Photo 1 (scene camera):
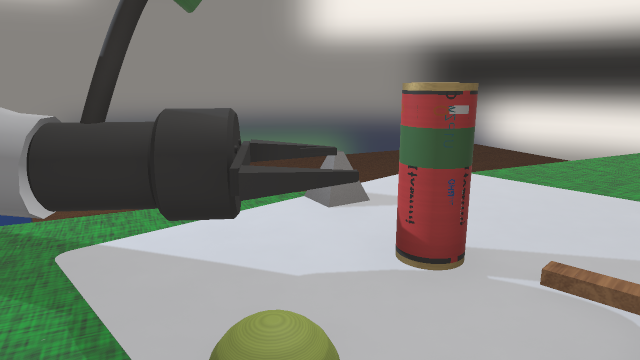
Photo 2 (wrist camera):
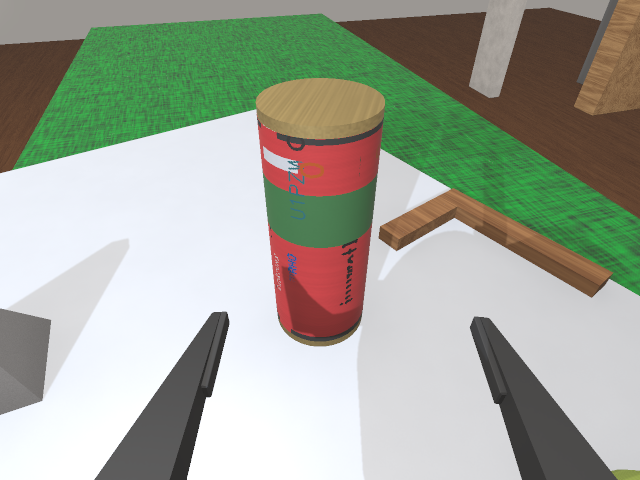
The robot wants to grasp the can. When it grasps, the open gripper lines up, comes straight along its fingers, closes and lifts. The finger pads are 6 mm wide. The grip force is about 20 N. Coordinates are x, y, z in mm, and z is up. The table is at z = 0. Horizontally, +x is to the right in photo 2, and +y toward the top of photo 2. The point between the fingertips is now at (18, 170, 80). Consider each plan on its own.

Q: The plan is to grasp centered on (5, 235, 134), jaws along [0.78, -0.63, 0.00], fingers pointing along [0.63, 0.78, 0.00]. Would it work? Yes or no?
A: Yes

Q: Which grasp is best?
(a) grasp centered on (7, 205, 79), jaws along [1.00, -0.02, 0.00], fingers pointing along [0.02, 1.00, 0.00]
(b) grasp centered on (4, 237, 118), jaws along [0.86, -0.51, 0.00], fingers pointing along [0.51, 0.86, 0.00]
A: (b)

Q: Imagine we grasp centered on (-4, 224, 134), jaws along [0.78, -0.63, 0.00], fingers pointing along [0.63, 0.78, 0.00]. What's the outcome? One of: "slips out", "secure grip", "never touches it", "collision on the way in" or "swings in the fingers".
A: slips out
